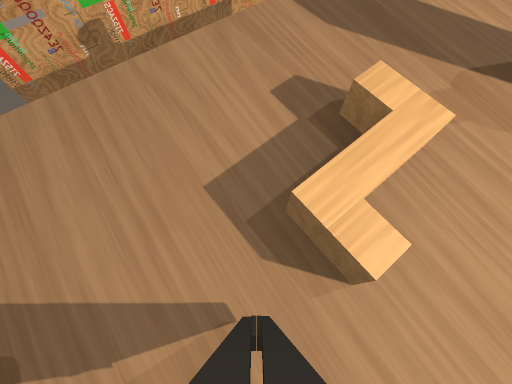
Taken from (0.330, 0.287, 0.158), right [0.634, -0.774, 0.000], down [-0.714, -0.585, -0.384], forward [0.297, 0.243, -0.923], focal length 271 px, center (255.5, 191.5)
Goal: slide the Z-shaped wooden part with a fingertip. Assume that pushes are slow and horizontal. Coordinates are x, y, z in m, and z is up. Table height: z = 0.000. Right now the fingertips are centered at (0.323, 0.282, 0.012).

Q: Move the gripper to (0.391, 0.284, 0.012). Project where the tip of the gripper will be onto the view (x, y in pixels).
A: (329, 216)

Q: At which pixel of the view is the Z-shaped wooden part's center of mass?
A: (367, 165)

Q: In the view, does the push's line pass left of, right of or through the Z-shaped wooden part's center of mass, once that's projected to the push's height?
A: Through it

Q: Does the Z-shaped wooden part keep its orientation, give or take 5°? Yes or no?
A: Yes
